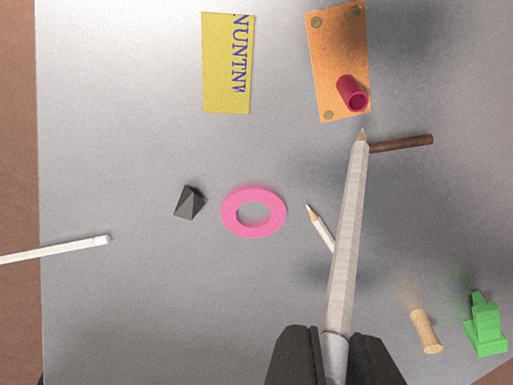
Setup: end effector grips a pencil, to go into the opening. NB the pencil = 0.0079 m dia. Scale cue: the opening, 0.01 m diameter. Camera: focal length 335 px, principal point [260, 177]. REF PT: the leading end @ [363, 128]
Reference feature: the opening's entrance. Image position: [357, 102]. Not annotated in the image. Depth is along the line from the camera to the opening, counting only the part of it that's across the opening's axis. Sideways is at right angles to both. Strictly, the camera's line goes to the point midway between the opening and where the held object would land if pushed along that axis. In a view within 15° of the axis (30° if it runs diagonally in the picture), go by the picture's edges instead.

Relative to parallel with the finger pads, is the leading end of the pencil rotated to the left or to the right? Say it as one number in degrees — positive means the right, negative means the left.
17

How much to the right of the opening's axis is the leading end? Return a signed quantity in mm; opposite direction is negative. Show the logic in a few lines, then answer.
Leading end at [363, 128], opening at [357, 102]
Gap along the axis ≈ 29.8 mm
Pushed straight in, it lands at [348, 104]
Its miss has a component of 8.8 px to the left
Scale that way ≈ 1.83 px/mm
Offset = 8.8 / 1.83 = 4.8 mm
Answer: -4.8

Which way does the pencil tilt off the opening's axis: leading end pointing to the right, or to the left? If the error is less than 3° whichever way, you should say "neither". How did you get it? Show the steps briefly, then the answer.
Leading end at [363, 128]
50 mm back along its center line: [354, 190]
If it were straight, that would be at [398, 189]
The difference has a component of 38.2 px to the left
At about 2.65 px/mm, that's 38.2 / 2.65 = 14.4 mm
Its back end leans asin(14.4 / 50) = 17° that way, so its leading end points to the right
Answer: Right
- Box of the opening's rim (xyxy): [348, 93, 366, 110]
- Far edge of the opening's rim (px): [361, 108]
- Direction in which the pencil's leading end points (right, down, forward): [0.30, -0.60, 0.74]
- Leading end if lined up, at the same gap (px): [373, 126]
